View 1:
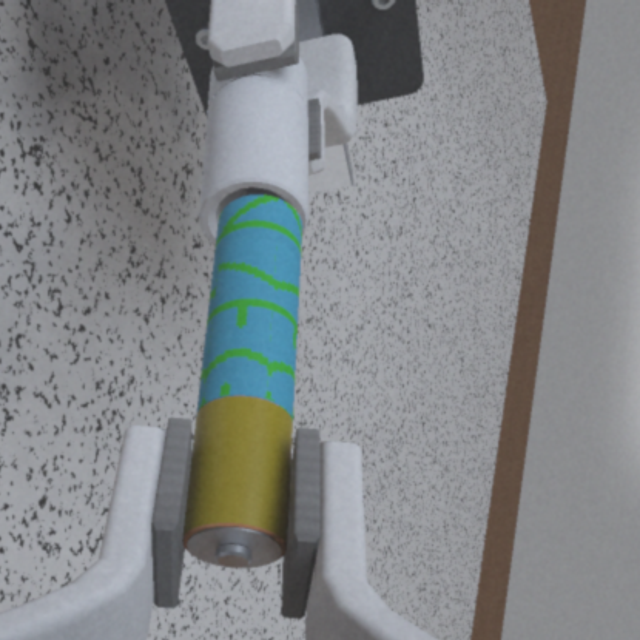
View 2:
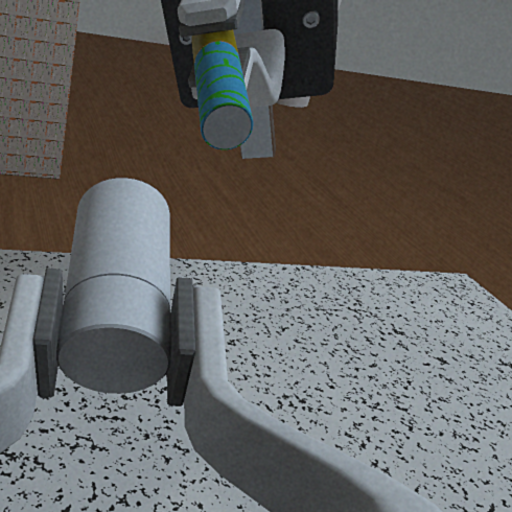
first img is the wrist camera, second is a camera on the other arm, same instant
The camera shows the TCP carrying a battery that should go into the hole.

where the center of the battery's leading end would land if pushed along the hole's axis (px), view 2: (235, 194)
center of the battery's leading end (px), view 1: (260, 224)
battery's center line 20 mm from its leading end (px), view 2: (219, 81)
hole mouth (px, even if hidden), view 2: (123, 214)
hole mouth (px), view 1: (253, 222)
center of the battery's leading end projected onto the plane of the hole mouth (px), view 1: (264, 110)
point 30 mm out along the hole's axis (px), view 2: (129, 126)
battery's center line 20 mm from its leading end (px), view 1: (249, 354)
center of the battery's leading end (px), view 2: (227, 128)
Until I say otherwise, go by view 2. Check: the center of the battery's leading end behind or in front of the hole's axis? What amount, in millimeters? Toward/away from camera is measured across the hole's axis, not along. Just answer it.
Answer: in front, 3.7 mm
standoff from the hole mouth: 21.3 mm
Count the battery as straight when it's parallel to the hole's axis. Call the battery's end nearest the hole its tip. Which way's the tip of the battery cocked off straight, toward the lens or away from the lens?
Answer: Toward
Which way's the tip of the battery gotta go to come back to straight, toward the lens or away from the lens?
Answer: Away
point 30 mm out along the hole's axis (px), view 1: (247, 378)
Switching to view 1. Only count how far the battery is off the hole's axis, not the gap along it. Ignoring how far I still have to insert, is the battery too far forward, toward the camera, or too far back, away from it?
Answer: It's too far forward.
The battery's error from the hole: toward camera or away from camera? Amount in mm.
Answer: Toward camera, 20.5 mm.
